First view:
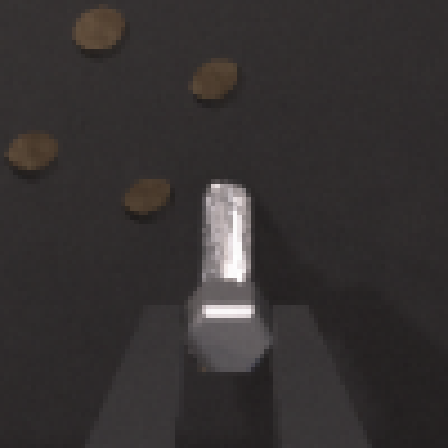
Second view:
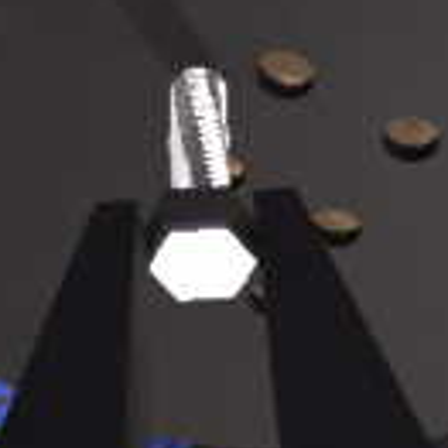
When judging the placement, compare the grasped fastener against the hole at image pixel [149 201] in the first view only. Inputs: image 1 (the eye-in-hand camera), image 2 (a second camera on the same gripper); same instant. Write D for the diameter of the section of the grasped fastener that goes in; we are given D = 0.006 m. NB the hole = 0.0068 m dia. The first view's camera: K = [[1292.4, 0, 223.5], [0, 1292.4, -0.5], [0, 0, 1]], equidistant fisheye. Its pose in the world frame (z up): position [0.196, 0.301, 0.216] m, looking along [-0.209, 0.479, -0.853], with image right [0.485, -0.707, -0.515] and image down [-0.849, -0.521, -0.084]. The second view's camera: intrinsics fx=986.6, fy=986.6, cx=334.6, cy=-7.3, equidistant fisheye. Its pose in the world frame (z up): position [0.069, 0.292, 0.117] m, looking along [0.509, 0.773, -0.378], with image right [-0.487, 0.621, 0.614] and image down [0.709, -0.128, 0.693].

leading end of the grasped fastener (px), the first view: (226, 200)
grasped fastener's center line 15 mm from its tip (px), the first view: (227, 271)
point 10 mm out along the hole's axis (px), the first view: (165, 241)
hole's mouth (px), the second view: (284, 75)
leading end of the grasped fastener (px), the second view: (197, 88)
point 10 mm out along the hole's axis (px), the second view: (270, 133)
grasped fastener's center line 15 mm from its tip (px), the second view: (199, 171)
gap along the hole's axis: 2.8 mm
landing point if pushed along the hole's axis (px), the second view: (202, 73)
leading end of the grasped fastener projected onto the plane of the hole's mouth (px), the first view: (221, 189)
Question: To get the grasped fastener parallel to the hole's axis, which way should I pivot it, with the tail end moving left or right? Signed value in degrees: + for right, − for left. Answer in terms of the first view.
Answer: 14
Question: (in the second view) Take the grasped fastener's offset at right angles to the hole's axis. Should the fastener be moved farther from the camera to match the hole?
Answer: No
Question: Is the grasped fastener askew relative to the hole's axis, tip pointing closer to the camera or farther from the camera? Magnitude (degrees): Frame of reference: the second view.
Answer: 8° farther
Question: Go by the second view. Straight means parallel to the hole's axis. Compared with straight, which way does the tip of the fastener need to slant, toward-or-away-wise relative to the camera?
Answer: Toward the camera
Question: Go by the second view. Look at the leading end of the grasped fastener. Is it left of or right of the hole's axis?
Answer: left
